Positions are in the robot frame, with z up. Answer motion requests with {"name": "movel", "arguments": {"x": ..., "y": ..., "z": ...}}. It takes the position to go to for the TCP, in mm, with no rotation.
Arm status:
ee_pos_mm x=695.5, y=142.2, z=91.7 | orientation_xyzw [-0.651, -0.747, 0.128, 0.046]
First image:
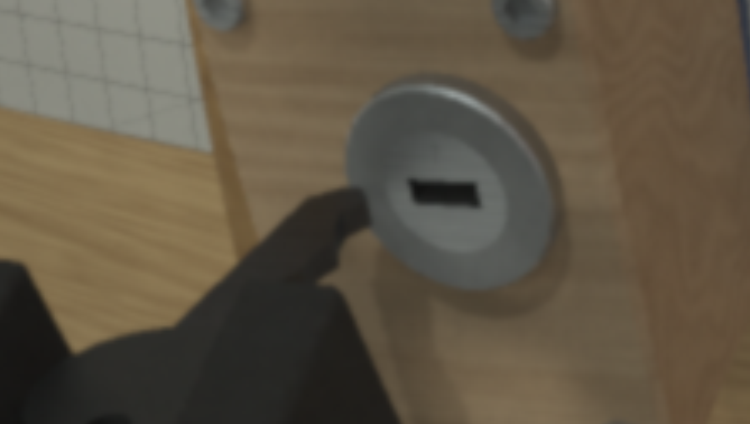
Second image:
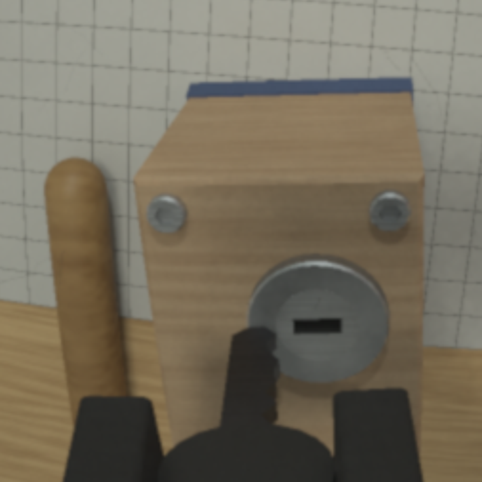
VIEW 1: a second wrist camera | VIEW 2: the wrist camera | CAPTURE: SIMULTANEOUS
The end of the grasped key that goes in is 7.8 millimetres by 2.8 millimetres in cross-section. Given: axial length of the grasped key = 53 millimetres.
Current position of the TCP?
x=695.5, y=142.2, z=91.7
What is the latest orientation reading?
[-0.651, -0.747, 0.128, 0.046]
